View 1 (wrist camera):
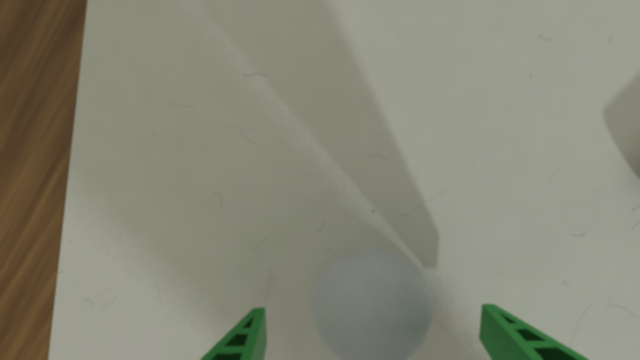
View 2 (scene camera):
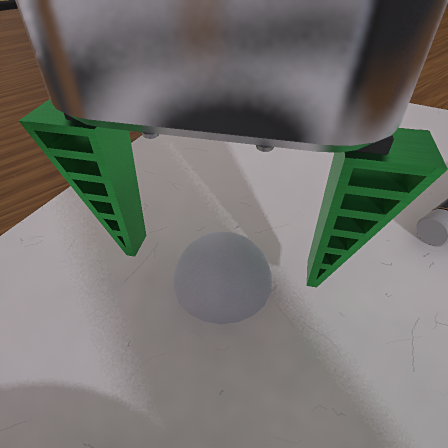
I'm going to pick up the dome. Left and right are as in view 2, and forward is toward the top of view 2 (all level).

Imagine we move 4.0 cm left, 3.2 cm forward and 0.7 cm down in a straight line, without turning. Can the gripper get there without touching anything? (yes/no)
no
